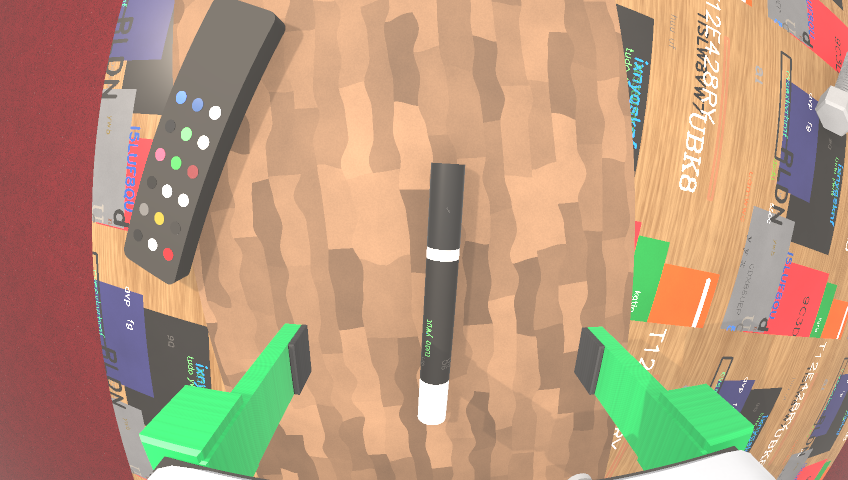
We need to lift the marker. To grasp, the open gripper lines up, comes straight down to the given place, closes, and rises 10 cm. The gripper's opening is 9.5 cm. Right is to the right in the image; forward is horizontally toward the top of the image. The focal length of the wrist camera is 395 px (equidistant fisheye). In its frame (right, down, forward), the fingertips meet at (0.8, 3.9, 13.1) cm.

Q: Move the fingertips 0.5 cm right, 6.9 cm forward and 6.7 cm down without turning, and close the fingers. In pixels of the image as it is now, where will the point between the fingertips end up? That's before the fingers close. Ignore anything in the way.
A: (449, 151)

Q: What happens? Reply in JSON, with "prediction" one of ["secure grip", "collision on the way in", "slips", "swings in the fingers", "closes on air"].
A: {"prediction": "secure grip"}
